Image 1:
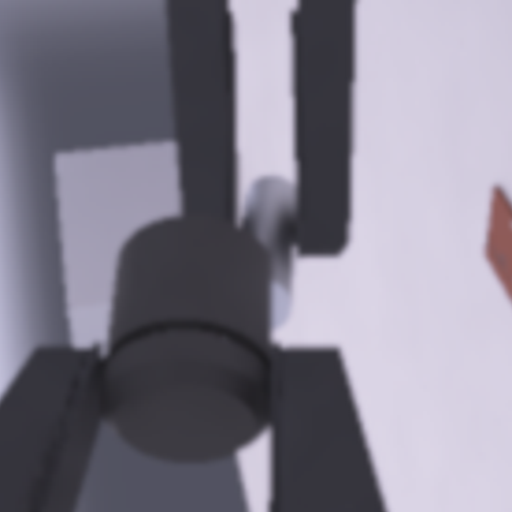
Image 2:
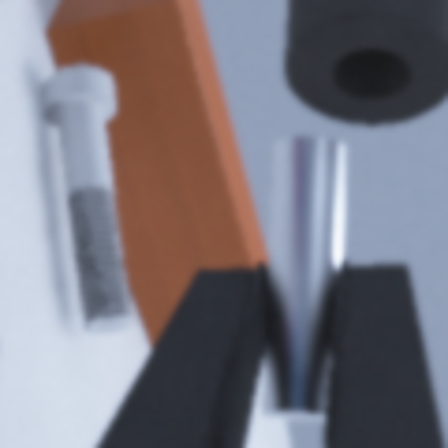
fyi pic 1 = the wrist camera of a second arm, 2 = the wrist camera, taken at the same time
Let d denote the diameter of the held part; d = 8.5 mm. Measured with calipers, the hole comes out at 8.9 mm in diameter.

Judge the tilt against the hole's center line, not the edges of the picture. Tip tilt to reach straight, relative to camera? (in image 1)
17° away from the camera.
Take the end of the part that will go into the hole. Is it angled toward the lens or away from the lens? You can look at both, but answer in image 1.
Toward the lens
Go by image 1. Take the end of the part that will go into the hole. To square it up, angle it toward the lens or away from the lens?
Away from the lens
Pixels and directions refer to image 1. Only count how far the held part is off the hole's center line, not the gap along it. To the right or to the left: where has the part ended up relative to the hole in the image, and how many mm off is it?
To the right, 9 mm
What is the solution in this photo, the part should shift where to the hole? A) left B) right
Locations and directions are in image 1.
A
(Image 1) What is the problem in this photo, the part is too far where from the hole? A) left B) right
B
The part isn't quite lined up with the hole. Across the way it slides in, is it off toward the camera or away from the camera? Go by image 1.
away
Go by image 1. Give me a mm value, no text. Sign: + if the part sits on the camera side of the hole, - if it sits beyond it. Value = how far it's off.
-10
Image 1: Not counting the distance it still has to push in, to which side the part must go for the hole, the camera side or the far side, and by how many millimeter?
To the camera side, 10 mm.
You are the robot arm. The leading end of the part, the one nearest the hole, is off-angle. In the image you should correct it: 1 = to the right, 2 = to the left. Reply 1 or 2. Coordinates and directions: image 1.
1
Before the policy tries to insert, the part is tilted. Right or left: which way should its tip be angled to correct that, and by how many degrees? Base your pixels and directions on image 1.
Right, 3 degrees
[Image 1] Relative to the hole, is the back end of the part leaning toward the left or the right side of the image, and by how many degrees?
Toward the right side, 3 degrees
